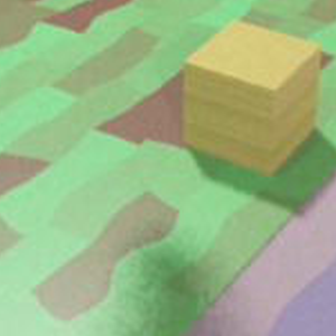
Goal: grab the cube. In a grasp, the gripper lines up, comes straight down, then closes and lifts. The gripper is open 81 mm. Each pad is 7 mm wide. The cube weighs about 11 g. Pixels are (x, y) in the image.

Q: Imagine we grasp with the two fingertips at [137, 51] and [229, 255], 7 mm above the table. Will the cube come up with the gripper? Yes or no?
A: No
